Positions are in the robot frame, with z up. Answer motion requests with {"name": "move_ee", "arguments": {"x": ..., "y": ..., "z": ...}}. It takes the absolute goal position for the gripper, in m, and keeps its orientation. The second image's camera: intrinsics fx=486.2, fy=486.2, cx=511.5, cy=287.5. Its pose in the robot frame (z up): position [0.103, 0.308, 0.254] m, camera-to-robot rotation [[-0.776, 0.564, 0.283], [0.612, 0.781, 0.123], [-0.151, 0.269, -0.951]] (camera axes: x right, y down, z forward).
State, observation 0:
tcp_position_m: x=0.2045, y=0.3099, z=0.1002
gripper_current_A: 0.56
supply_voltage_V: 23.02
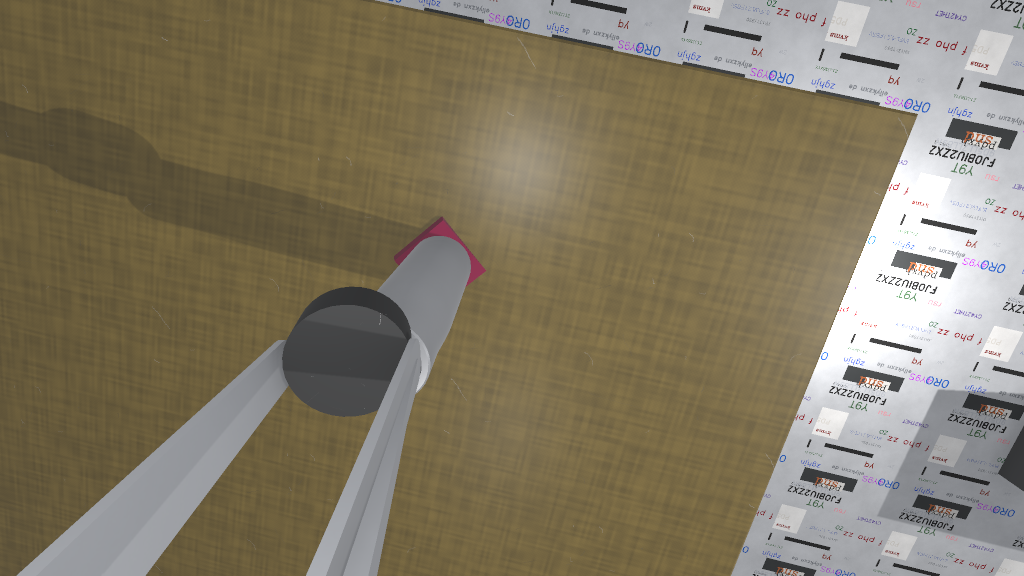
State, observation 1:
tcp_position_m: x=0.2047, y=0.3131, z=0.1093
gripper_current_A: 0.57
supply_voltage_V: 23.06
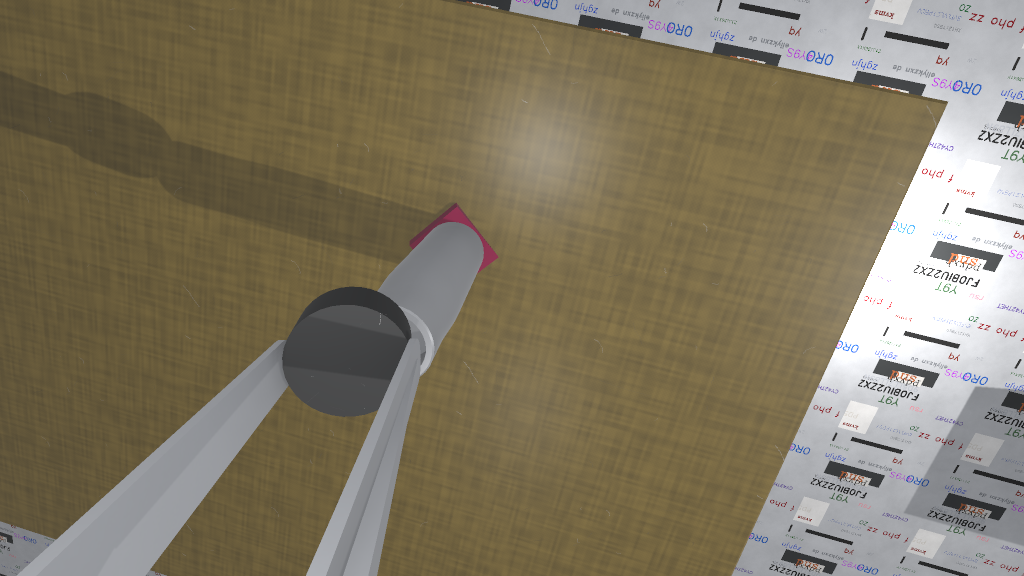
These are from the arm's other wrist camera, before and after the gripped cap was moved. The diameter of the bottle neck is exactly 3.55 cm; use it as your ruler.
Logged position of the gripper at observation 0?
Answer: x=0.2045, y=0.3099, z=0.1002
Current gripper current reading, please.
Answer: 0.57 A
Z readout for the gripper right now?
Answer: 0.1093
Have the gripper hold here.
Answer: {"name": "move_ee", "arguments": {"x": 0.2047, "y": 0.3131, "z": 0.1093}}
